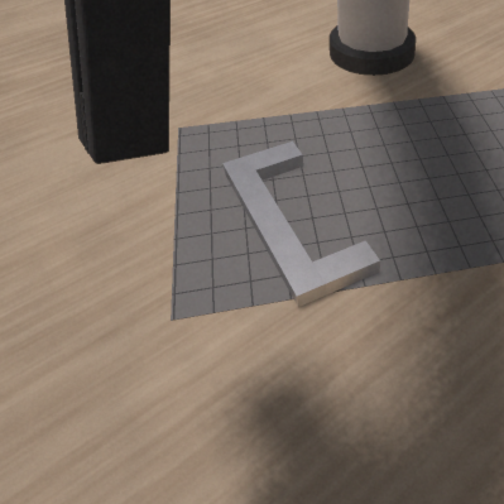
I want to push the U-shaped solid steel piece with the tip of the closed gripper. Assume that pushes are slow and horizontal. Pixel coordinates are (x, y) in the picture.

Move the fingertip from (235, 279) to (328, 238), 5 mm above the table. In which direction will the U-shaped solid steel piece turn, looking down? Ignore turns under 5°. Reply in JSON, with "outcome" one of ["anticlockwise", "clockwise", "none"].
{"outcome": "anticlockwise"}
